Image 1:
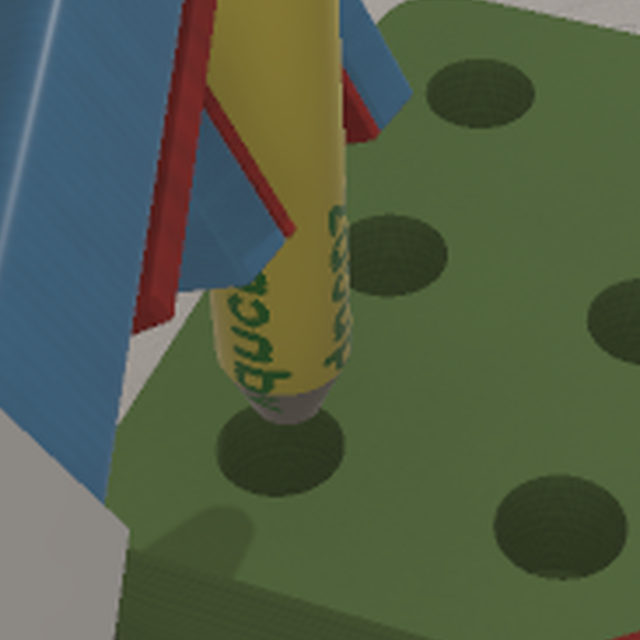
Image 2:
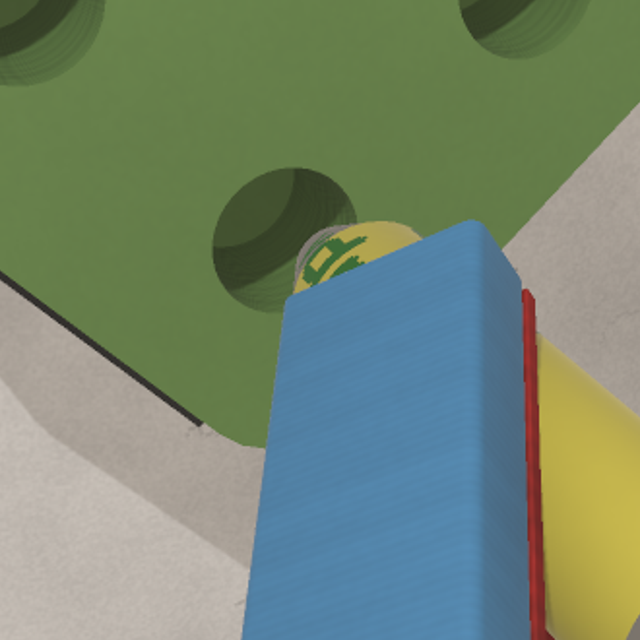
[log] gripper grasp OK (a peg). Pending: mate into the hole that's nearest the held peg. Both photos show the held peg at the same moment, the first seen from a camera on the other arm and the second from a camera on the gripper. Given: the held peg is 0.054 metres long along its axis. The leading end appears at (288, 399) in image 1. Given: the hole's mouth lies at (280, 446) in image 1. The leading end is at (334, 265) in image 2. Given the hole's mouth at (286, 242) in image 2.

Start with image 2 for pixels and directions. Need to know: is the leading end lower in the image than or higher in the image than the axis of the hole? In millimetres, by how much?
Higher, 0.8 mm
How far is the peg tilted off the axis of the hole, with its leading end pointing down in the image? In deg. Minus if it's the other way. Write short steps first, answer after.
Leading end at (334, 265)
30 mm back along its center line: (509, 436)
If it were straight, that would be at (513, 444)
The difference has a component of 8.9 px up in the image
At about 13.72 px/mm, that's 8.9 / 13.72 = 0.6 mm
Its back end leans asin(0.6 / 30) = 1° that way, so its leading end points down in the image
Final answer: 1
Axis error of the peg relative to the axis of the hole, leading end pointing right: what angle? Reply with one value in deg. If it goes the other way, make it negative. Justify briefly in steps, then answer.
Leading end at (334, 265)
30 mm back along its center line: (509, 436)
If it were straight, that would be at (513, 444)
The difference has a component of 4.2 px left
At about 14.68 px/mm, that's 4.2 / 14.68 = 0.3 mm
Its back end leans asin(0.3 / 30) = 1° that way, so its leading end points right
Final answer: 1
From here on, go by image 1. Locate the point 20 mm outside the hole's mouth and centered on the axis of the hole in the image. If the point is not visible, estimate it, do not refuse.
(264, 301)
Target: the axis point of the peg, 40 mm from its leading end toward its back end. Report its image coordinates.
(262, 55)
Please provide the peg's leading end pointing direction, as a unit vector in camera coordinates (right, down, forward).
[-0.01, 0.68, 0.73]
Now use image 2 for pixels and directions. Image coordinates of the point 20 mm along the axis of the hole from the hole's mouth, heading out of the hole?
(384, 344)
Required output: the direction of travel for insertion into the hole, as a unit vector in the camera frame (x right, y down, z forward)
[-0.45, -0.48, 0.75]
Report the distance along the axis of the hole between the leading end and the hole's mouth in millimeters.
7.5 mm
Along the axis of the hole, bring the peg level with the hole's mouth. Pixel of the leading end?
(299, 230)
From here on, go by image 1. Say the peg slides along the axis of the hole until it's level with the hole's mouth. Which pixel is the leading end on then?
(293, 451)
